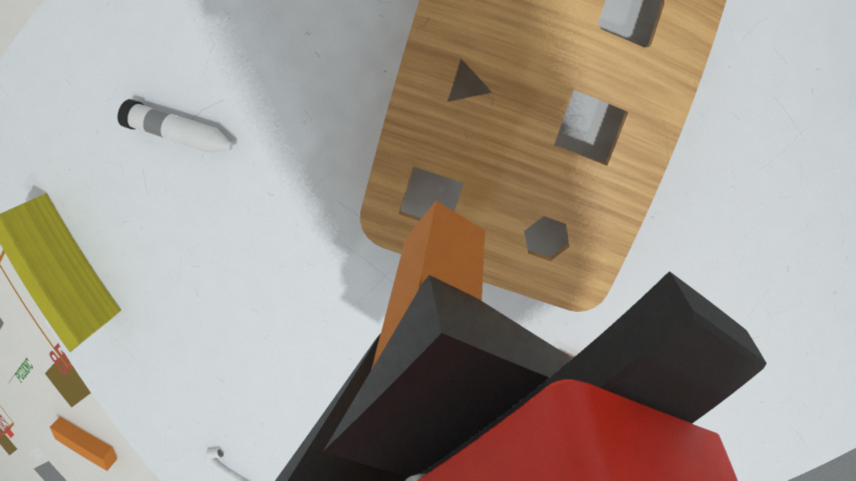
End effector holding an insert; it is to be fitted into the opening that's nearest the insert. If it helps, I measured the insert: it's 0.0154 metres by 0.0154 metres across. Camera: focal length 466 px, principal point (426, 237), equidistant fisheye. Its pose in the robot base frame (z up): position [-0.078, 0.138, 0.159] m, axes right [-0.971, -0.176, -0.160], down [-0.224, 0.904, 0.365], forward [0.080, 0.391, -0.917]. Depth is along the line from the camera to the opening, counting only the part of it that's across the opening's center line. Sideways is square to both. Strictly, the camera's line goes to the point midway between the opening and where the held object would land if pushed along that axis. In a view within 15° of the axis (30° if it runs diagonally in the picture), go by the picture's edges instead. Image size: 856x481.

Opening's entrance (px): (430, 198)
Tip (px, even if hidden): (444, 233)
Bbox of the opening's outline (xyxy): [398, 166, 463, 230]
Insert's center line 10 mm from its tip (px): (441, 256)
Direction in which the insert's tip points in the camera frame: [0.12, -0.60, 0.79]
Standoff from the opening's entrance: 24.1 mm
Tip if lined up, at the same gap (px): (416, 224)
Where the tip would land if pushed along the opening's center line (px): (454, 206)
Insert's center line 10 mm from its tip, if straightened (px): (439, 247)
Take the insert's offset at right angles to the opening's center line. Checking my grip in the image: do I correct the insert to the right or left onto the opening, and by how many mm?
Left, 7.8 mm
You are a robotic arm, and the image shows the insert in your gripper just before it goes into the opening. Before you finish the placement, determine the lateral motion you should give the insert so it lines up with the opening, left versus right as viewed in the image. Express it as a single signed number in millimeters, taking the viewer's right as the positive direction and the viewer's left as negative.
-7.8 mm
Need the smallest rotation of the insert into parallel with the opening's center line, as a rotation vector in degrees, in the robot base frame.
[15, 5, 0]
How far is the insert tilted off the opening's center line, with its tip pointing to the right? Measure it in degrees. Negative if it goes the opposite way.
-7
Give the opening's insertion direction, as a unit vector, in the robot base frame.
[0.00, 0.00, -1.00]
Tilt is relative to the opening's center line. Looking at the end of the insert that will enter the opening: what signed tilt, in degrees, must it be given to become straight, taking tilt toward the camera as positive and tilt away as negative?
-14°
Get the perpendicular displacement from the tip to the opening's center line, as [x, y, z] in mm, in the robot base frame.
[7.8, -0.6, 0.0]
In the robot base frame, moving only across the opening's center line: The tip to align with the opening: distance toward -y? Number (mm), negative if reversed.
0.6
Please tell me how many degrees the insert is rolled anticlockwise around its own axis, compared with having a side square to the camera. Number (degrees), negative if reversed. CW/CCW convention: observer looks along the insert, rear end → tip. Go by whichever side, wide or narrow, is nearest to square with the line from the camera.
-27
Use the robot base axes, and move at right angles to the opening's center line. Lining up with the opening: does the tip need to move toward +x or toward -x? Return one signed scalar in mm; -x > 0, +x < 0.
-7.8
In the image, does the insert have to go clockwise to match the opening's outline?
No.
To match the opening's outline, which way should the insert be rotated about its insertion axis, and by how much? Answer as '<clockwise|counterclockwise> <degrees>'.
counterclockwise 18
